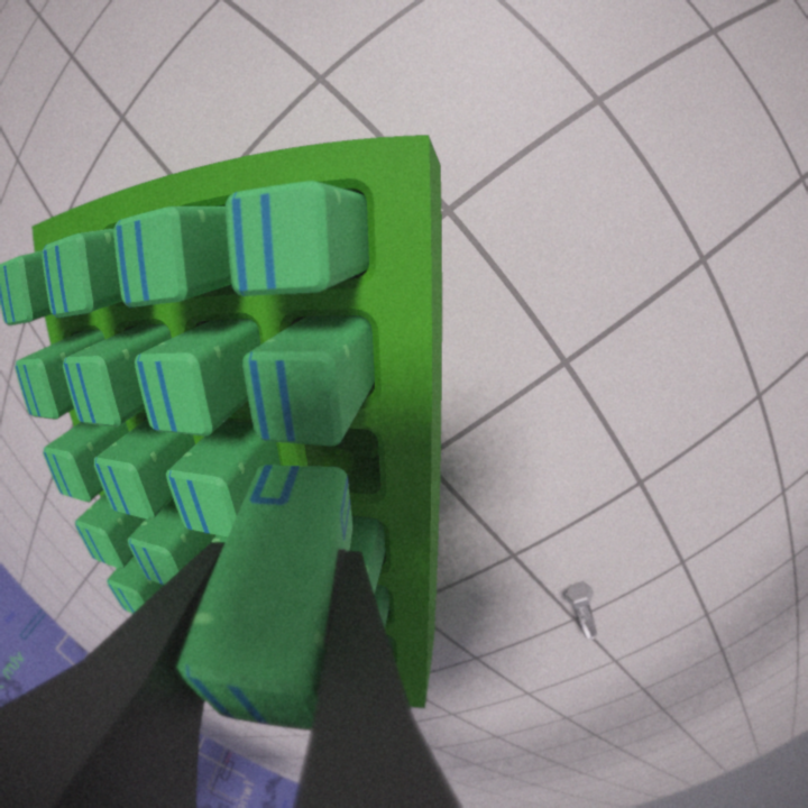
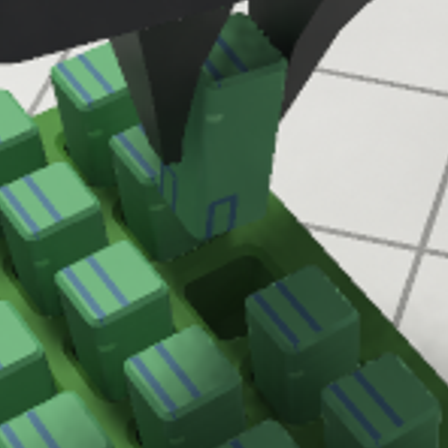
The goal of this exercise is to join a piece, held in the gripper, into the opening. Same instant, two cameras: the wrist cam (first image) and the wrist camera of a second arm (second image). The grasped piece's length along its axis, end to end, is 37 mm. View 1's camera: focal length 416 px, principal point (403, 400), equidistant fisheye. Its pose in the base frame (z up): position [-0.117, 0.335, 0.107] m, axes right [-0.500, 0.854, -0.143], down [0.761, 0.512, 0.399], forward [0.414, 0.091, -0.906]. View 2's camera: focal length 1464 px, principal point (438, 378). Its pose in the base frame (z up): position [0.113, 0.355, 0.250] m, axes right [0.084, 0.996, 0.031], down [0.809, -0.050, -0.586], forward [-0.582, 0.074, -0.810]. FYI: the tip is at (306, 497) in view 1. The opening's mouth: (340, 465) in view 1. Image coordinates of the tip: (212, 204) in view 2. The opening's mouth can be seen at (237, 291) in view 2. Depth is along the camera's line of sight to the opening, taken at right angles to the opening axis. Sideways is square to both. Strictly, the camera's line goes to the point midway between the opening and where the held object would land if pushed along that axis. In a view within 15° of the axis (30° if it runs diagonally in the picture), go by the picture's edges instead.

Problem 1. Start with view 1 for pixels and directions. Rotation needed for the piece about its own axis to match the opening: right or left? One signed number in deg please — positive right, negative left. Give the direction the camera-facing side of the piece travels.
-2
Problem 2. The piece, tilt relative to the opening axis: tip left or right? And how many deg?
Left, 9°
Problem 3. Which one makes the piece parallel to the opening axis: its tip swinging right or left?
Right
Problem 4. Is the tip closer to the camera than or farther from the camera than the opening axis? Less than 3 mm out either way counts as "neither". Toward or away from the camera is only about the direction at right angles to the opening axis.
Closer
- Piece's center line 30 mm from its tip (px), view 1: (266, 657)
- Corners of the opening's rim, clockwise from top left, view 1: (299, 429), (375, 433), (380, 499), (309, 493)
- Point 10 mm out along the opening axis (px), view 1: (326, 492)
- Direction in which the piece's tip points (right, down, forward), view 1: [0.00, -0.47, 0.88]
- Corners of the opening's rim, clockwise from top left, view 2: (176, 283), (250, 245), (298, 299), (222, 340)
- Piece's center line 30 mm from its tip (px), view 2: (224, 78)
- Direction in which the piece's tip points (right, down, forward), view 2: [-0.19, 0.59, 0.78]
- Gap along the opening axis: 19.3 mm
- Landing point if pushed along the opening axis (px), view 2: (221, 272)
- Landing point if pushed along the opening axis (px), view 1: (338, 442)
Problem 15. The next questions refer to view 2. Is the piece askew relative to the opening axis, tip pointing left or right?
Left
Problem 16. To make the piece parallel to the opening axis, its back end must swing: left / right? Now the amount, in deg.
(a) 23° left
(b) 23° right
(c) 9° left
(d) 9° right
c
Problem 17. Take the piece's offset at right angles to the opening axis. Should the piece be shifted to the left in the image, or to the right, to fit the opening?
It should be shifted to the right.
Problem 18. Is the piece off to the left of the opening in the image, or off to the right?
It's off to the left.
